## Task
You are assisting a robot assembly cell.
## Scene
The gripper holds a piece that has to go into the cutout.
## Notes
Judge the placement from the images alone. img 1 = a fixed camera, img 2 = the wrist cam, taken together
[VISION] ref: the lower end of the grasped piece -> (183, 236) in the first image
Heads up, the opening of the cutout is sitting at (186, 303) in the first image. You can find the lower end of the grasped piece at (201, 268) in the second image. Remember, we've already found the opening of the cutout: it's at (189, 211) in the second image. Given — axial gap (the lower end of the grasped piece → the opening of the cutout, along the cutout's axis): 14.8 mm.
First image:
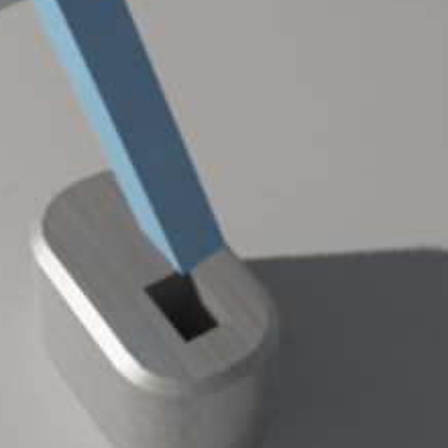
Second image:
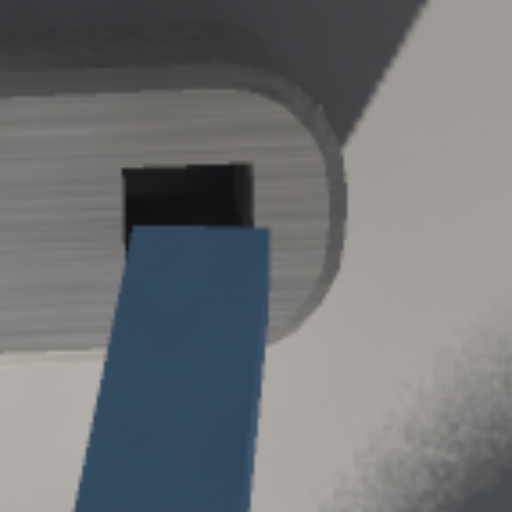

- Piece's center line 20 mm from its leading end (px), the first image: (136, 132)
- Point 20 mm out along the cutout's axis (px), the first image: (189, 206)
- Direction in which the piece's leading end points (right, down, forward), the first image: [0.32, 0.59, 0.74]
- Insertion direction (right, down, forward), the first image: [0.05, 0.63, 0.78]
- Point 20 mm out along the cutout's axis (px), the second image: (205, 274)
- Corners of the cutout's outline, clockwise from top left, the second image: (122, 168), (254, 162), (254, 253), (124, 259)
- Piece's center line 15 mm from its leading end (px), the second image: (185, 375)
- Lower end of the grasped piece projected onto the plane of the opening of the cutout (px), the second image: (189, 222)
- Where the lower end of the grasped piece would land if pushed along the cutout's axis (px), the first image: (181, 306)

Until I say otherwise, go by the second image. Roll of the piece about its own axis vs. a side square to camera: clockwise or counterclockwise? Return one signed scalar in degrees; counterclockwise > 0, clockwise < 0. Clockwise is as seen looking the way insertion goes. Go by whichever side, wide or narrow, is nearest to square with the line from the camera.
+8

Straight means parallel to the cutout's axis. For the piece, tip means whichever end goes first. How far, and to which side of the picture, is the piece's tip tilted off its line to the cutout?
7° to the right

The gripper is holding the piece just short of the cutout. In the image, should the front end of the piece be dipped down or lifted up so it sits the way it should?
down
